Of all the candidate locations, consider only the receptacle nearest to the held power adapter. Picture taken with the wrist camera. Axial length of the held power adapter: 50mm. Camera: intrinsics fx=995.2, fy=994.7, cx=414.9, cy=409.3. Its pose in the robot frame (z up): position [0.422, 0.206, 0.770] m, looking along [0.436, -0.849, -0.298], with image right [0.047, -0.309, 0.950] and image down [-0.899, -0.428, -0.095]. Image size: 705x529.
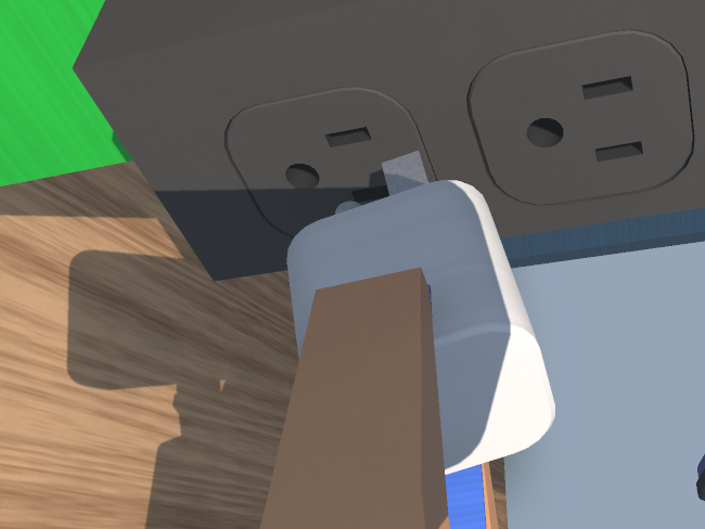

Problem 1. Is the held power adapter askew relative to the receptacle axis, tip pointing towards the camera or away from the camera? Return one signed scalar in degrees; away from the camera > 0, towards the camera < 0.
11
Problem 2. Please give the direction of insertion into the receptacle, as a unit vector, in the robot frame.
[0.98, -0.17, 0.00]
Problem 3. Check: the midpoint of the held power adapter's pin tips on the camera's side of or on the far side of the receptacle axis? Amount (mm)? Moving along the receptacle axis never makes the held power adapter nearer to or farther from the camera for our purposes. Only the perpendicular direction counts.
camera's side, 4 mm
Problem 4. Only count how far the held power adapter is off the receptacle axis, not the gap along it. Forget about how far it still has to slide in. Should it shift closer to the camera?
No
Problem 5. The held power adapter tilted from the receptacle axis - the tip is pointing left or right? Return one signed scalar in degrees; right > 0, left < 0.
-13
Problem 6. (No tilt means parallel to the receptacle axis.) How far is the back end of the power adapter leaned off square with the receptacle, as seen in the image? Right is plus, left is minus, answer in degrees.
13°
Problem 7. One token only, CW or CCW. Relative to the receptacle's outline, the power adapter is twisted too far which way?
CW
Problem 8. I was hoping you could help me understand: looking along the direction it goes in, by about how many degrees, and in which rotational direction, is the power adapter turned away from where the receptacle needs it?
2° clockwise
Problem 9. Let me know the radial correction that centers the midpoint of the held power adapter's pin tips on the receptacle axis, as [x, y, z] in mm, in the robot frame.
[0.1, 0.7, -9.9]
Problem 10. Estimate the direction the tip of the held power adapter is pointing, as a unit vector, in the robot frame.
[0.93, -0.21, -0.29]
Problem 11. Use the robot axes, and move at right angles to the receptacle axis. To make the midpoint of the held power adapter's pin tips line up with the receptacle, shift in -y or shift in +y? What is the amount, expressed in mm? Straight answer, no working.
+y, 1 mm
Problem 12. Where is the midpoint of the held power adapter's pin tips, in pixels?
(382, 200)
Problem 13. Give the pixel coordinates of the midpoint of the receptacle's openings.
(333, 171)
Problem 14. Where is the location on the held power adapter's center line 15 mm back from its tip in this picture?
(395, 255)
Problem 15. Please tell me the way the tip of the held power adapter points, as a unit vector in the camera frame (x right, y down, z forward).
[-0.16, -0.72, 0.67]
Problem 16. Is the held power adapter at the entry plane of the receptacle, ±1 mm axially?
no
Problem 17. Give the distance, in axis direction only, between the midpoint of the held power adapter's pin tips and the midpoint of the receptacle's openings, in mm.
9 mm
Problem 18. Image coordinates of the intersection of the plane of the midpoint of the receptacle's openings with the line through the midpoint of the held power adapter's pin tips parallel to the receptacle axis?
(388, 164)
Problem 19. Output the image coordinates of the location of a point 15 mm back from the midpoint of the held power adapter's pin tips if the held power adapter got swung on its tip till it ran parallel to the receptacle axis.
(371, 265)
